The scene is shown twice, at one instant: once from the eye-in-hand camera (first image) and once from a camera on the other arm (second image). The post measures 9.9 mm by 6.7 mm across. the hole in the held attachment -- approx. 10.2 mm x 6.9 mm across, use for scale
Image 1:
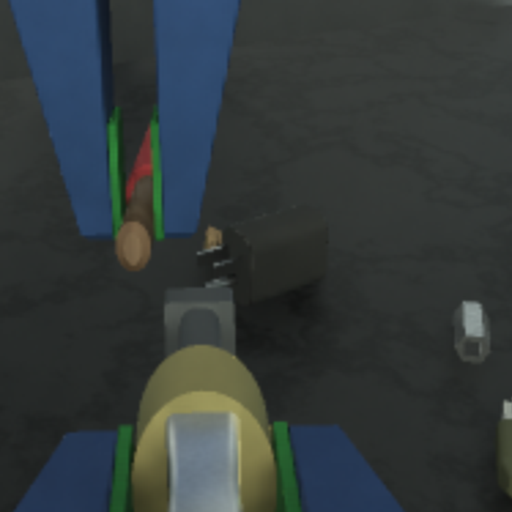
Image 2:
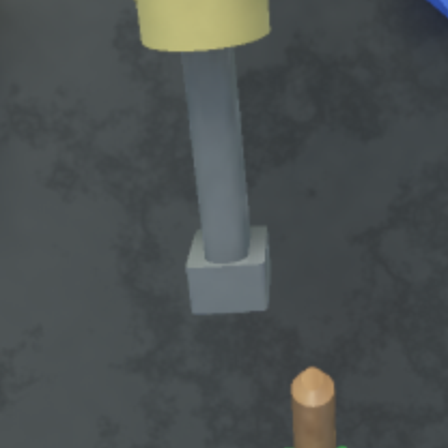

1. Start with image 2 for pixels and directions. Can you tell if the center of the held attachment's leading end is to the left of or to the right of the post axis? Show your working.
Leading end at (233, 291), post at (312, 378)
Gap along the axis ≈ 9.3 mm
Pushed straight on, it lands at (236, 340)
Its miss has a component of 73.0 px to the left
Scale that way ≈ 6.17 px/mm
Offset = 73.0 / 6.17 = 11.8 mm
So: Left
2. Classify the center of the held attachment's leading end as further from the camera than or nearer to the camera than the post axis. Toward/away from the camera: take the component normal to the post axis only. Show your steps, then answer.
Image 2: leading end at (233, 291), post at (312, 378)
Image 1: leading end at (199, 327), post at (132, 248)
Let g be the gap along the axis, d the offset away from image 2's camera, and s the offset to the right in image 2
s ≈ -11.8 mm
In image 2 it looks 14.6 mm out along the axis: 0.83 g + 0.55 d + 0.03 s = 14.6
In image 1 it looks 10.4 mm out along the axis: 0.29 g + 0.9 d + 0.34 s = 10.4
Solving: g = 9.4 mm, d = 13.0 mm
So: Further
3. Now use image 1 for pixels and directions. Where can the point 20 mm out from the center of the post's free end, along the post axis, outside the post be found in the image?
(123, 281)
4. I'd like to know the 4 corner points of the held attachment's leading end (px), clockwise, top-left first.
(165, 288), (232, 286), (234, 366), (168, 368)
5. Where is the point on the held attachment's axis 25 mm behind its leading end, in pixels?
(201, 383)
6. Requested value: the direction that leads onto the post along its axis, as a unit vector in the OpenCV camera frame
[0.02, -0.18, 0.98]
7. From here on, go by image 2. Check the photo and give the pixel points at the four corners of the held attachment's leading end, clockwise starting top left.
(201, 273), (270, 269), (268, 311), (191, 316)
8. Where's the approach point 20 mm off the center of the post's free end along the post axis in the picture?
(308, 262)
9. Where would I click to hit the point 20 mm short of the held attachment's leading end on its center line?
(221, 178)
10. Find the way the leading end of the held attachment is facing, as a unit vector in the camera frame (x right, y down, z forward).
[0.06, 0.93, 0.37]
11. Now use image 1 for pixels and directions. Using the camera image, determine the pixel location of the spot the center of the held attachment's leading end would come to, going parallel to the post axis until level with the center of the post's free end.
(200, 310)
